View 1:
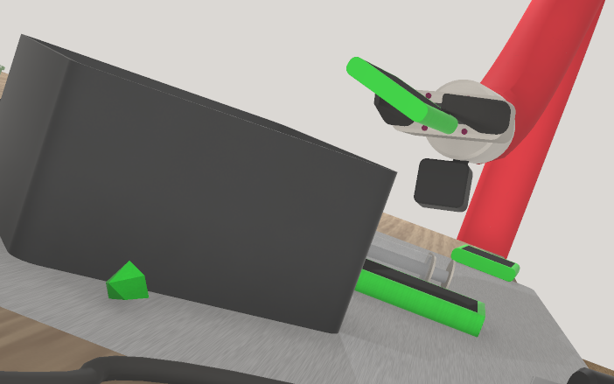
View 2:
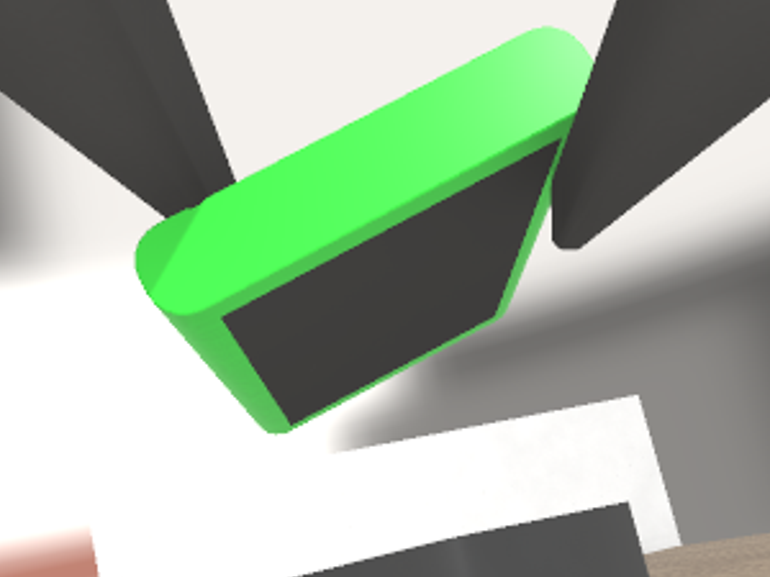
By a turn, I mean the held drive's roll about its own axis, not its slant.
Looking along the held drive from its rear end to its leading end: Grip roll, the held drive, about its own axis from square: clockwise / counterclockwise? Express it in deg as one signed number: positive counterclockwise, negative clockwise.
29

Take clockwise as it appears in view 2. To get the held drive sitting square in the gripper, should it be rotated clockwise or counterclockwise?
Clockwise

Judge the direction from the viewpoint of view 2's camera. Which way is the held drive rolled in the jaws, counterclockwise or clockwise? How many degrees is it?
29° counterclockwise

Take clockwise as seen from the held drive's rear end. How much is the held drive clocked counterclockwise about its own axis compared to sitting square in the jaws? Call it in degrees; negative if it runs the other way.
29
